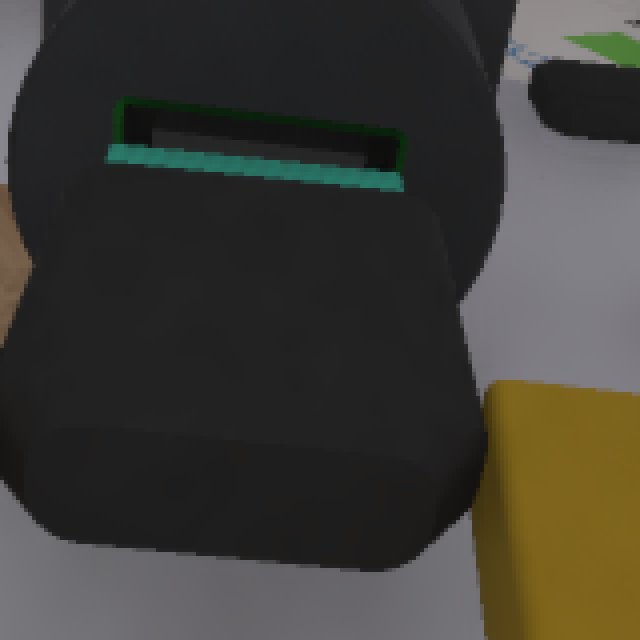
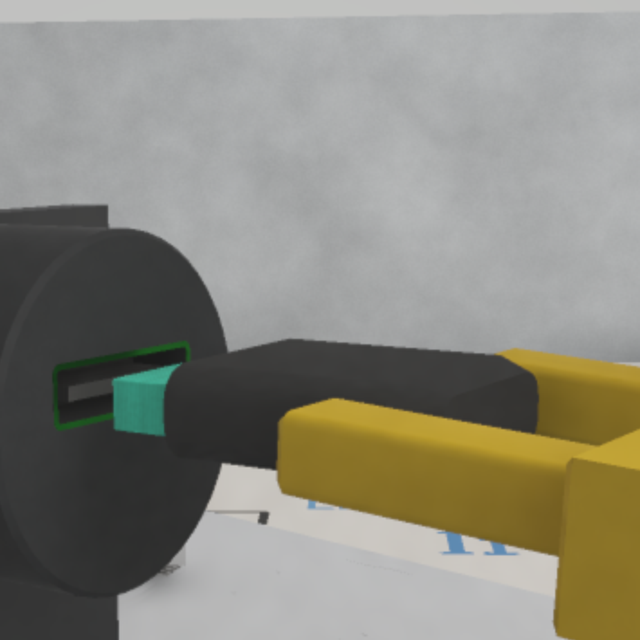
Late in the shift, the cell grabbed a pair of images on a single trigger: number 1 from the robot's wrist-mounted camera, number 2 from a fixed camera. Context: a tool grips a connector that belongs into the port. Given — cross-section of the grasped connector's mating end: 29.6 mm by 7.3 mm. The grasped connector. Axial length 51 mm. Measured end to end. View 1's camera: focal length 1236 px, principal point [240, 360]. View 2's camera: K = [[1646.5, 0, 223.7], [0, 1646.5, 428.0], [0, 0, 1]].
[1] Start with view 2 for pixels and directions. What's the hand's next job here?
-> It's lined up and straight, so push it straight in.
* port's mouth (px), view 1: [258, 154]
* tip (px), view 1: [252, 190]
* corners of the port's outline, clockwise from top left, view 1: [123, 103], [400, 137], [388, 203], [119, 170]
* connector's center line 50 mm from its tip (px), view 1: [230, 491]
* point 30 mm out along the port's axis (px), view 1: [241, 284]
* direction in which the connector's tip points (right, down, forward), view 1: [0.04, -0.53, 0.85]
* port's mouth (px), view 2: [125, 383]
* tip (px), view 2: [175, 388]
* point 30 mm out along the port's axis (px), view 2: [290, 401]
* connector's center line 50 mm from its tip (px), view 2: [485, 421]
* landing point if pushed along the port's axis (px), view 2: [124, 383]
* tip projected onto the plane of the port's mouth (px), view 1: [257, 153]
